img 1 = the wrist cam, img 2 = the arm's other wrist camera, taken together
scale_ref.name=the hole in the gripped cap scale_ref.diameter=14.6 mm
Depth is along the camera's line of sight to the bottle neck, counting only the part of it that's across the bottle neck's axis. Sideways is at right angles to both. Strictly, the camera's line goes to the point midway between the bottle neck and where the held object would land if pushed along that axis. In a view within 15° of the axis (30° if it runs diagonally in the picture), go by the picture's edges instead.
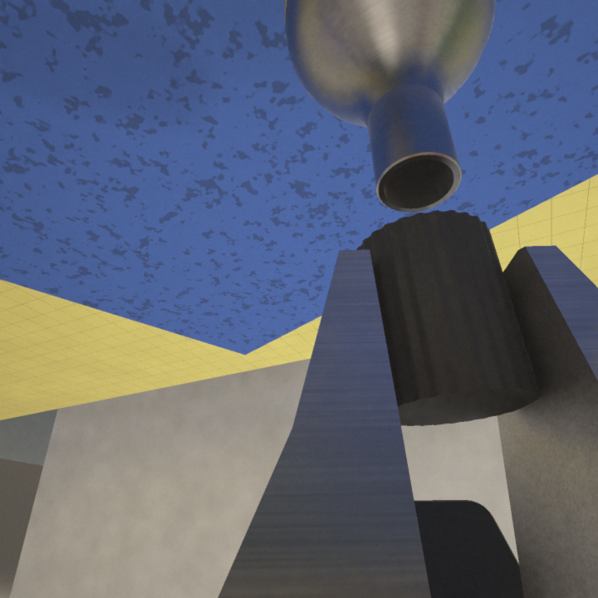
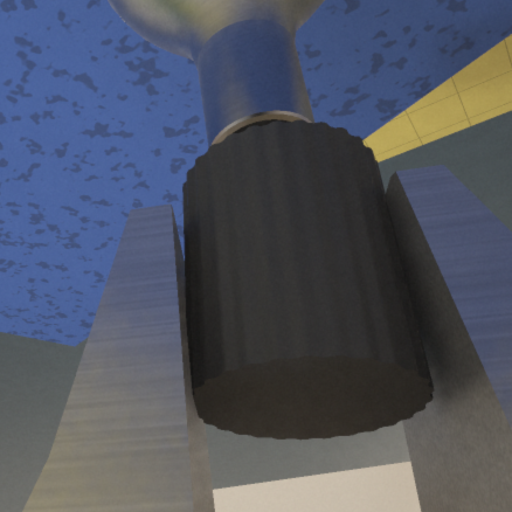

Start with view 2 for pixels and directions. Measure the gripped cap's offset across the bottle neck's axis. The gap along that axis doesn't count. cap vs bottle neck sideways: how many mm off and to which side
1 mm, right

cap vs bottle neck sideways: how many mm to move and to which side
1 mm, left

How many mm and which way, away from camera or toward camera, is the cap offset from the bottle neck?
5 mm toward the camera.

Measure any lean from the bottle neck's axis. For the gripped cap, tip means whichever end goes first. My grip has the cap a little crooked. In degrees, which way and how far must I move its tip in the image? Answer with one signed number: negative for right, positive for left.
2.9°

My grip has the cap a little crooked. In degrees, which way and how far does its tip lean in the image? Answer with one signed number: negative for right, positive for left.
-2.9°

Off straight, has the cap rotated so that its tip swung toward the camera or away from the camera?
Away from the camera

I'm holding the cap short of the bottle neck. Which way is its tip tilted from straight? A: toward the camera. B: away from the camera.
B
